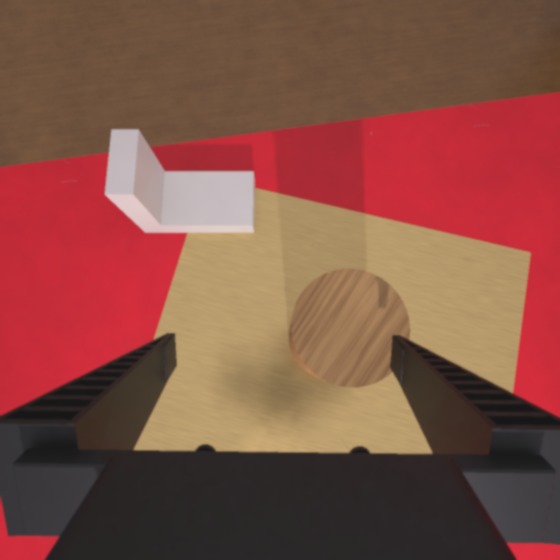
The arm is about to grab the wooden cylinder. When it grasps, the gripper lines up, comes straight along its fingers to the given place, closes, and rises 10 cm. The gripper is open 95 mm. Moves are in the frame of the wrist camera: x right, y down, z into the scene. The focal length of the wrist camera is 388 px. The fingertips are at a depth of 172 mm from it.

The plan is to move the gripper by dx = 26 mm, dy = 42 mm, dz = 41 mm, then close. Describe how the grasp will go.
The fingers miss it, and close on air.

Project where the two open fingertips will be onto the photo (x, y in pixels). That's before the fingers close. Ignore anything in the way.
(242, 413) and (415, 415)
